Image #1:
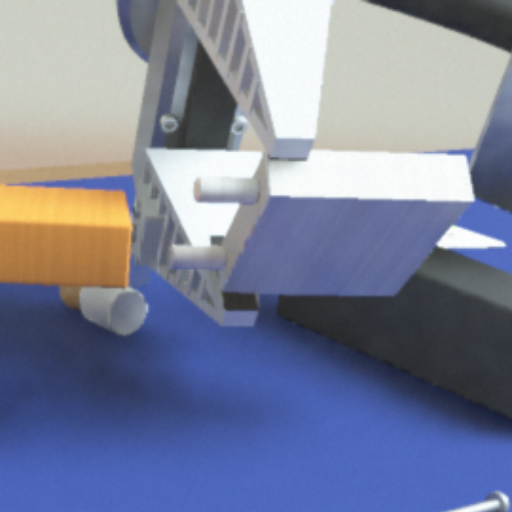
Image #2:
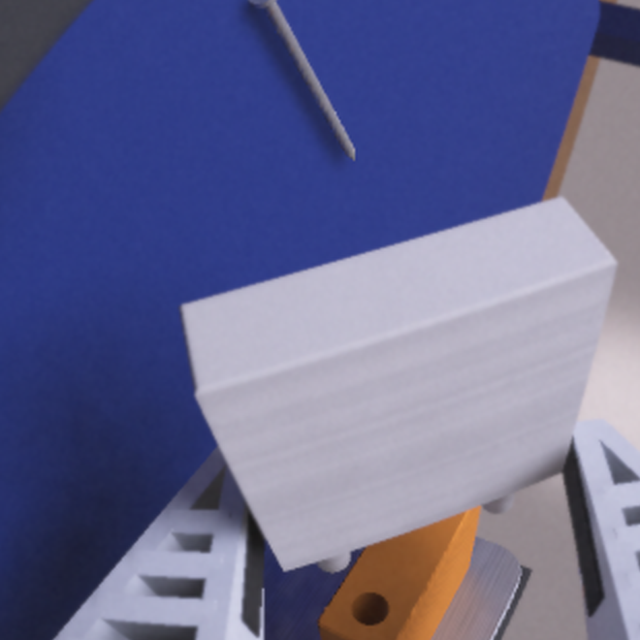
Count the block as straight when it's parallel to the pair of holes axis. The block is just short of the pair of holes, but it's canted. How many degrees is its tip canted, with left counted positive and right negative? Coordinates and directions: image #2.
-3°
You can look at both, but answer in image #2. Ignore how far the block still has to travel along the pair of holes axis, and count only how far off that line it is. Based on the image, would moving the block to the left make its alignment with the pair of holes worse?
No
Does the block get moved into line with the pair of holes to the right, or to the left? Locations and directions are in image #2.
left
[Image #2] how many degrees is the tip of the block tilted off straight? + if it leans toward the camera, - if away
-6°
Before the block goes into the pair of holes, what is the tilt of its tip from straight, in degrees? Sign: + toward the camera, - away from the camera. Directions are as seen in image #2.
-6°
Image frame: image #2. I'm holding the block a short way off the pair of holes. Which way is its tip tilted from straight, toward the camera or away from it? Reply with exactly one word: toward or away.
away
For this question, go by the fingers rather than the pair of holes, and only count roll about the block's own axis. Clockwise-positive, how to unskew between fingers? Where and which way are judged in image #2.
+18°
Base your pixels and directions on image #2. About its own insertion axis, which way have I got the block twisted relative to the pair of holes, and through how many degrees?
Clockwise, through 43 degrees.
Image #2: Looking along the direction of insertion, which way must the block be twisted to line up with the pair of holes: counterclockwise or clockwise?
counterclockwise
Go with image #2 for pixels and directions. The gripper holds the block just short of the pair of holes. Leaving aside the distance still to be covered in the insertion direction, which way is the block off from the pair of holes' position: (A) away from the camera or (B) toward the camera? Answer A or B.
B
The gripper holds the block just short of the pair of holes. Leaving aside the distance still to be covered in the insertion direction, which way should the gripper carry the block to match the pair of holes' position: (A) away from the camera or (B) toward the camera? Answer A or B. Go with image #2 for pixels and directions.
A
